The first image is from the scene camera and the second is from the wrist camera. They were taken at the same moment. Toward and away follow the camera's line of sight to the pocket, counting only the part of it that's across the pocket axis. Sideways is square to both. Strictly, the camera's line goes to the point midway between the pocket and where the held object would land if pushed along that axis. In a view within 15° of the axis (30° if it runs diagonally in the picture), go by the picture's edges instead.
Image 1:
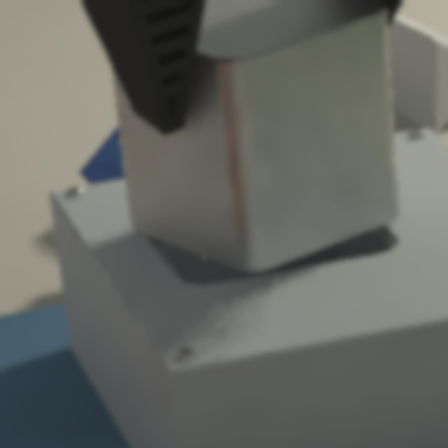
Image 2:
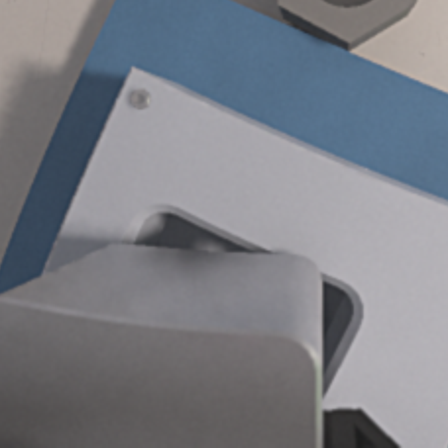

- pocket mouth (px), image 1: (265, 230)
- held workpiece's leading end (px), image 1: (265, 222)
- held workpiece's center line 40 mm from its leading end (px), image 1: (249, 53)
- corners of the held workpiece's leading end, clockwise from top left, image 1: (125, 226), (277, 172), (406, 217), (251, 276)
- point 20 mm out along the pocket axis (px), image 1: (257, 148)
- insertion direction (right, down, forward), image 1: [0.05, 0.83, 0.56]
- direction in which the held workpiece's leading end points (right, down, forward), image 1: [0.05, 0.83, 0.56]
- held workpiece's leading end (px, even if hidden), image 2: (207, 354)
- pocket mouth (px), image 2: (210, 348)
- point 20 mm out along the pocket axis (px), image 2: (190, 384)
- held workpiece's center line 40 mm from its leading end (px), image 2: (158, 442)
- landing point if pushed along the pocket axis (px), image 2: (209, 351)
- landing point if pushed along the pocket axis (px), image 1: (265, 231)
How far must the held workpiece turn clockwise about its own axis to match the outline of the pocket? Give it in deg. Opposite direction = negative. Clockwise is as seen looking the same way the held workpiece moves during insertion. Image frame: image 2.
+24
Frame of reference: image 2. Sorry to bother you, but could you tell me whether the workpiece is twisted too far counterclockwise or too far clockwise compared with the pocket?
Counterclockwise
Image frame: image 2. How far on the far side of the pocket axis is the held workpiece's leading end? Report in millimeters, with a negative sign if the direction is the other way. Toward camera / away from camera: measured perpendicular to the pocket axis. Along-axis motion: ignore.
+0.7
